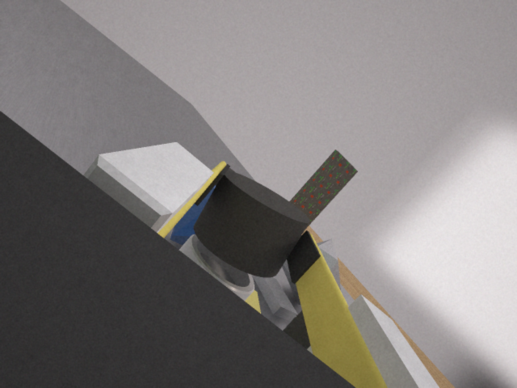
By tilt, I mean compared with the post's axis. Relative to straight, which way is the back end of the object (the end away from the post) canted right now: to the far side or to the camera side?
Camera side

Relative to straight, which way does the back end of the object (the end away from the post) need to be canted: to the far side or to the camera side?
Far side

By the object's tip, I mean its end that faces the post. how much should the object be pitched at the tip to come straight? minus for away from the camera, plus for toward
+2°

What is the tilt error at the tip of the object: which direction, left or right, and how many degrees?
Right, 10°
